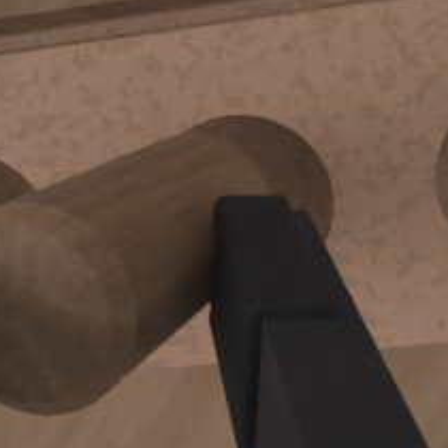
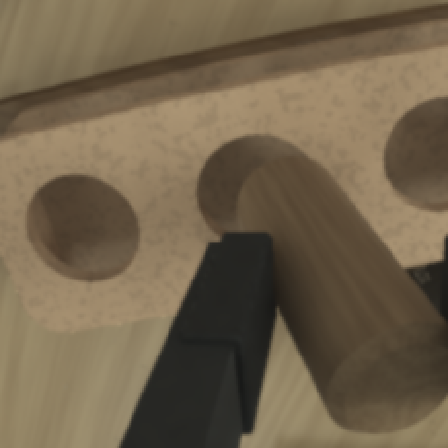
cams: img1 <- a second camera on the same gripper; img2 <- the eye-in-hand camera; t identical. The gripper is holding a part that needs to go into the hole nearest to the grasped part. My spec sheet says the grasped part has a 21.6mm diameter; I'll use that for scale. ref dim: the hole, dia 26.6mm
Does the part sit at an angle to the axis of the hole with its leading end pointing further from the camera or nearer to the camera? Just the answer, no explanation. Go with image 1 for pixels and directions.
Further
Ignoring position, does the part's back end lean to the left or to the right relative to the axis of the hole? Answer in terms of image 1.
Left
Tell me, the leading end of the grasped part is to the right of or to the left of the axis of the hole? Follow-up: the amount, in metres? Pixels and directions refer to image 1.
0.005 m left
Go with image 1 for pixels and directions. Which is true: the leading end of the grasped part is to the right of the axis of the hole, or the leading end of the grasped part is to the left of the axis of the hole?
Left
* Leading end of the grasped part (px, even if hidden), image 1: [199, 208]
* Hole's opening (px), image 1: [238, 207]
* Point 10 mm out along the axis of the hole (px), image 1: [236, 228]
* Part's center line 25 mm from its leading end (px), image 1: [139, 245]
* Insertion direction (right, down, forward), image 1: [0.14, -0.32, 0.94]
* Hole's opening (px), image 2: [258, 194]
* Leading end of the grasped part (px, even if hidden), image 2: [284, 198]
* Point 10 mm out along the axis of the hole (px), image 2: [258, 215]
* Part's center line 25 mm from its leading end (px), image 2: [324, 264]
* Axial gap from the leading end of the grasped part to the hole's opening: 0.002 m
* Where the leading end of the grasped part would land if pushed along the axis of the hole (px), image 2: [284, 194]
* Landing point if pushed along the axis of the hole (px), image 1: [200, 203]
